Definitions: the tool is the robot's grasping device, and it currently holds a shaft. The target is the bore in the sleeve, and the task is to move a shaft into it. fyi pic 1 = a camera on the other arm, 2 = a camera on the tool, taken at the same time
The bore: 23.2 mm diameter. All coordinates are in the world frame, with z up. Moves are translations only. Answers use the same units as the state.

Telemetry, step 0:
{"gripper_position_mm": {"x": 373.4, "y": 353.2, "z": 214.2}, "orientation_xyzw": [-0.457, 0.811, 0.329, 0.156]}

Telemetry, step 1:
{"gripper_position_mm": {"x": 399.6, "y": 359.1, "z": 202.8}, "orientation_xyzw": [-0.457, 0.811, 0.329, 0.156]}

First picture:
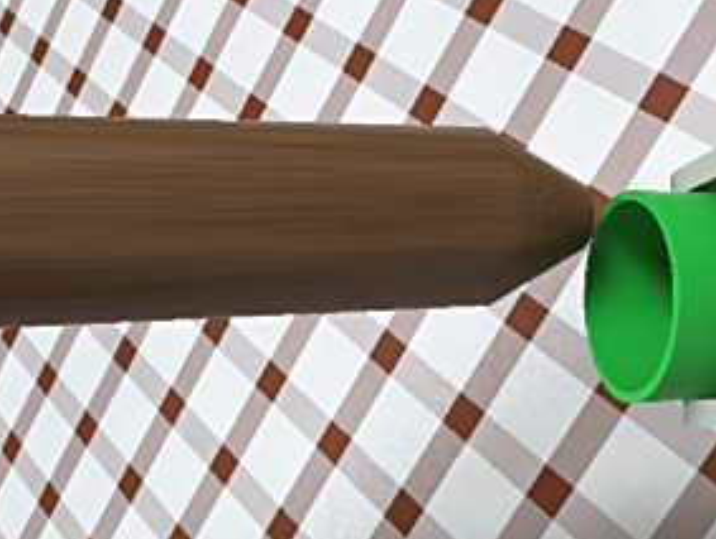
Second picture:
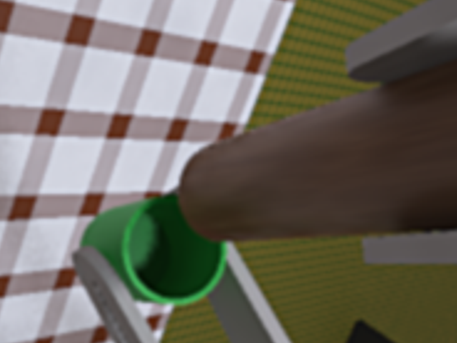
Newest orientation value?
[-0.457, 0.811, 0.329, 0.156]
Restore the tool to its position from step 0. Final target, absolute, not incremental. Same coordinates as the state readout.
{"x": 373.4, "y": 353.2, "z": 214.2}
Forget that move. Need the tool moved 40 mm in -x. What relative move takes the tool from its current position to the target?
{"x": -40.0, "y": 0.0, "z": 0.0}
